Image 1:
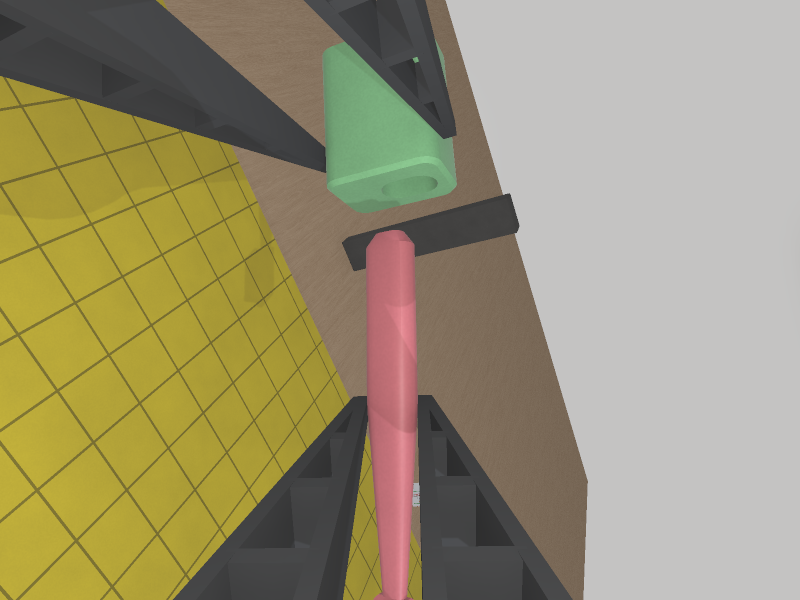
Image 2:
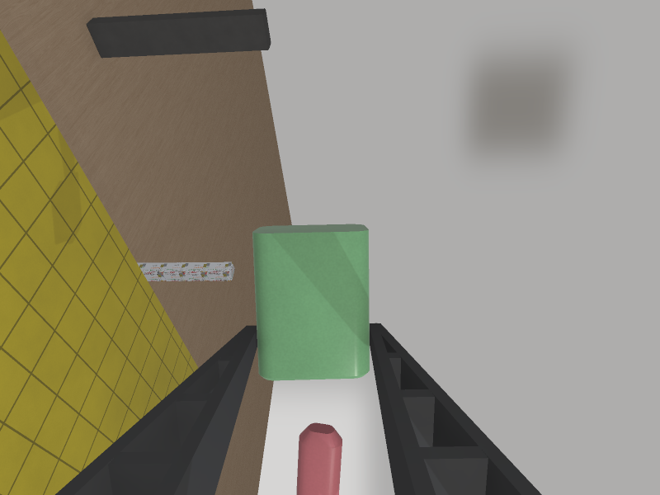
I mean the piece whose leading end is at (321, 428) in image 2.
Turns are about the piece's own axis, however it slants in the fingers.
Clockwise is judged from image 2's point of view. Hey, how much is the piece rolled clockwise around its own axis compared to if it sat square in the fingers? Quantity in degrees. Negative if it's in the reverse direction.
31.3
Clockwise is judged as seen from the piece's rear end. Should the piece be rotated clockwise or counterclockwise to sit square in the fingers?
clockwise
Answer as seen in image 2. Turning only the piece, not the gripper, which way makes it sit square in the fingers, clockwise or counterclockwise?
counterclockwise
